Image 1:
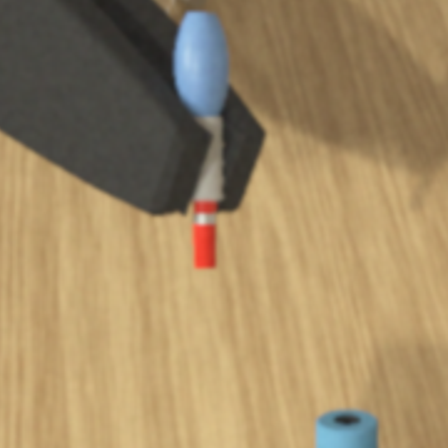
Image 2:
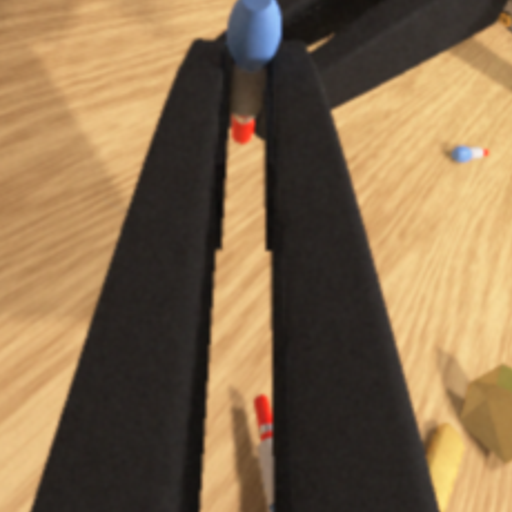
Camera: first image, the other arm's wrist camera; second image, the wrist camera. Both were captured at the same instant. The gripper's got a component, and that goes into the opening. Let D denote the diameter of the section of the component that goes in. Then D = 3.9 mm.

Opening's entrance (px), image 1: (347, 419)
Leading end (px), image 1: (205, 267)
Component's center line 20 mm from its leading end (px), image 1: (203, 148)
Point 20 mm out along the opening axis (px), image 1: (347, 295)
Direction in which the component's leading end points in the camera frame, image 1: [-0.02, 0.97, 0.22]
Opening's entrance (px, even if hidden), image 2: (234, 57)
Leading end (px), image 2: (241, 135)
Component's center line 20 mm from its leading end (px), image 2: (248, 76)
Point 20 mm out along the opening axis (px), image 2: (243, 3)
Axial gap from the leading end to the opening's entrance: 19.8 mm
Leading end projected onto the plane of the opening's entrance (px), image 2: (232, 184)
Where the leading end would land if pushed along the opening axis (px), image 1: (209, 377)
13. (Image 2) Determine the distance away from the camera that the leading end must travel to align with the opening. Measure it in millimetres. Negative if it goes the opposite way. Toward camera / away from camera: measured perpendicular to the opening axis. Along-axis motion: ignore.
30.9
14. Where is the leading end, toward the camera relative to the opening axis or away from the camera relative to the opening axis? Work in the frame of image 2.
Toward
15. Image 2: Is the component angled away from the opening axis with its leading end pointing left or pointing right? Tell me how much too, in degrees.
2° right
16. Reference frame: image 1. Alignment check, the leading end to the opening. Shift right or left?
Right
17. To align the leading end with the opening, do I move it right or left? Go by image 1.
Right
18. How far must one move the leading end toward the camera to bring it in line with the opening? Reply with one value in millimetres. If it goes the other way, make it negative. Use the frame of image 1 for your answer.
21.7
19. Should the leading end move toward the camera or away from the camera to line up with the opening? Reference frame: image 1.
Toward
